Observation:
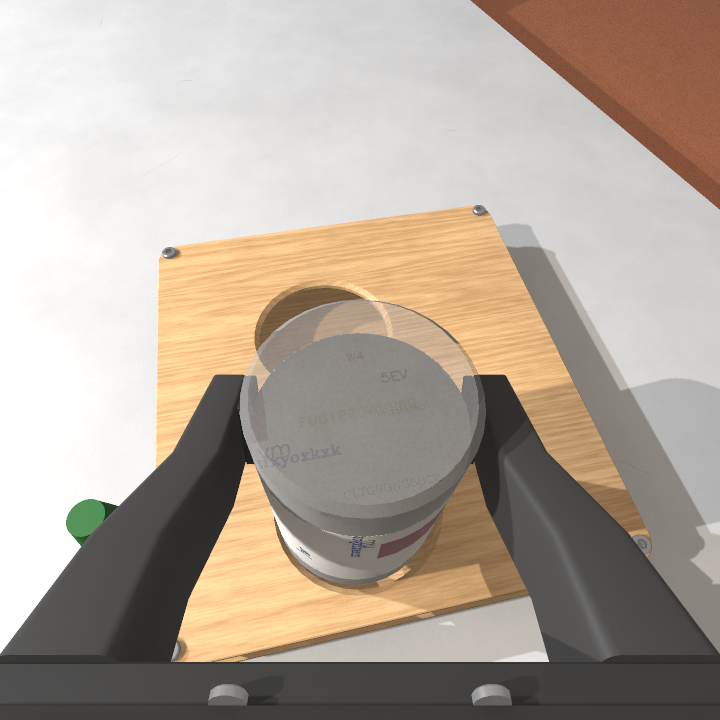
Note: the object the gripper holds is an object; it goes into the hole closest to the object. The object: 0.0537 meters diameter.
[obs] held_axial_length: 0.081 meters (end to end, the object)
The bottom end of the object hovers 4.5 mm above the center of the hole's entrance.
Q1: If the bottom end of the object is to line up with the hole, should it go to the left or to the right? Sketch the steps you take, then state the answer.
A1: Bottom at [354, 503], hole at [358, 503]
Gap along the axis ≈ 4.5 mm
Pushed straight in, it lands at [354, 507]
Its miss has a component of 4.4 px to the left
Scale that way ≈ 2.78 px/mm
Offset = 4.4 / 2.78 = 1.6 mm
Answer: Right

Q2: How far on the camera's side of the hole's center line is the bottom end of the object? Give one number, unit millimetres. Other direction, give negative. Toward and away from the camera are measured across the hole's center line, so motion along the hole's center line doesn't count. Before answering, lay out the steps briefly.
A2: Bottom at [354, 503], hole at [358, 503]
Gap along the axis ≈ 4.5 mm
Pushed straight in, it lands at [354, 507]
Its miss has a component of 3.8 px nearer to the camera
Scale that way ≈ 2.77 px/mm
Offset = 3.8 / 2.77 = 1.4 mm
Answer: 1.4

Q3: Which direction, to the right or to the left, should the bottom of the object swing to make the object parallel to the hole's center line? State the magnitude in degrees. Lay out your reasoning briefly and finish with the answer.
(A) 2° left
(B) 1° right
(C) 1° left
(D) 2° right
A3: Bottom at [354, 503]
50 mm back along its center line: [358, 447]
If it were straight, that would be at [353, 447]
The difference has a component of 5.5 px to the right
At about 3.73 px/mm, that's 5.5 / 3.73 = 1.5 mm
Its rear end leans asin(1.5 / 50) = 2° that way, so its bottom points to the left
Answer: D

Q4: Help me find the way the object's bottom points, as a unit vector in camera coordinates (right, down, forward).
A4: [-0.04, 0.54, 0.84]

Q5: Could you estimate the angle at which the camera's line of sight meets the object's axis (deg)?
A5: 17
